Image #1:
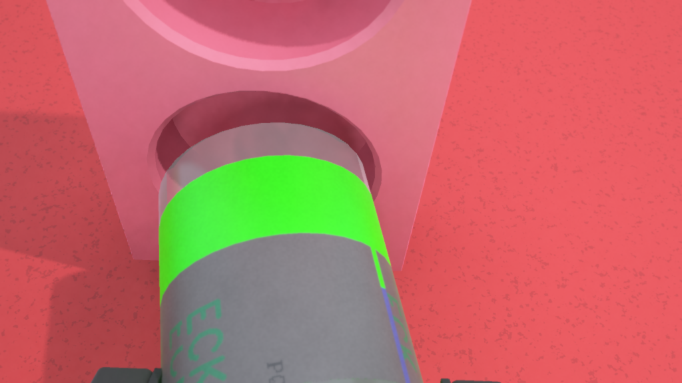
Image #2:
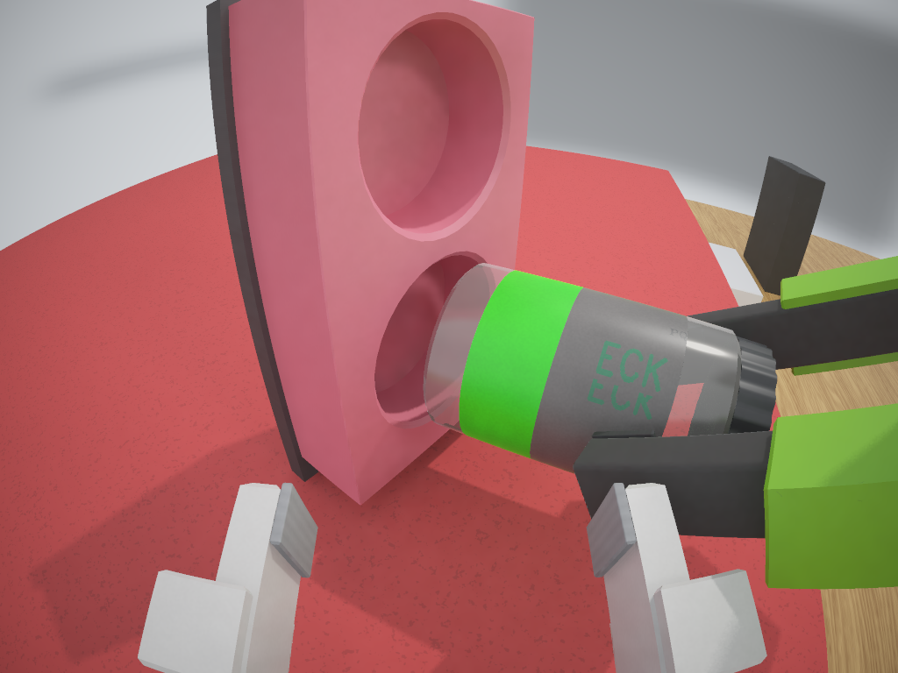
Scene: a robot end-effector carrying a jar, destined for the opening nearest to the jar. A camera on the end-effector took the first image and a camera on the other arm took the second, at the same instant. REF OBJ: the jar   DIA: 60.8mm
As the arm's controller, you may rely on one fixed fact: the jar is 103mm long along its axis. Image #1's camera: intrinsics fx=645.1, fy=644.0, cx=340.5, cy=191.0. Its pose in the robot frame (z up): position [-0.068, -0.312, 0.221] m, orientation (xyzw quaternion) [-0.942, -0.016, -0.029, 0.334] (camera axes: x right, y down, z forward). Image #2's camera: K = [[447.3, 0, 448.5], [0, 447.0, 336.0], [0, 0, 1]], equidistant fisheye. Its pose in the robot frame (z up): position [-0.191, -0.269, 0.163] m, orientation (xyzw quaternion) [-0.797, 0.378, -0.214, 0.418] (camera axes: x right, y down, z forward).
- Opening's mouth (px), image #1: [265, 177]
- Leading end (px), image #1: [264, 190]
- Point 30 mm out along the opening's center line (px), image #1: [256, 258]
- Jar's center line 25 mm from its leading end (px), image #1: [274, 260]
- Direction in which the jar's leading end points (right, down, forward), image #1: [-0.19, -0.77, 0.61]
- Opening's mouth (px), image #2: [443, 343]
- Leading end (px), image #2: [462, 343]
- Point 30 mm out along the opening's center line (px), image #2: [510, 376]
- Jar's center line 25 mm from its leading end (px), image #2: [526, 363]
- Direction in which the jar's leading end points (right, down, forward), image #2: [-0.89, -0.27, 0.37]
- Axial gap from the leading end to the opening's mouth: 8 mm
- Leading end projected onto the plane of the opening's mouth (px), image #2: [444, 335]
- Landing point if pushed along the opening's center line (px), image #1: [266, 169]

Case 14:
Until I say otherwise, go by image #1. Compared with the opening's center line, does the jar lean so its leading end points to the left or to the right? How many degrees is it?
11 degrees left

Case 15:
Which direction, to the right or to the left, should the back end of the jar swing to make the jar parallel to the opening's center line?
Left

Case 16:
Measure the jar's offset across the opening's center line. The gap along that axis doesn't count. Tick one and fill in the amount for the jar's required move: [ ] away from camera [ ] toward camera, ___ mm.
Away from camera, 4 mm

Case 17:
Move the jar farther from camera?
Yes

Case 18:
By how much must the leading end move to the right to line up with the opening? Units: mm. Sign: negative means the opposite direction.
0
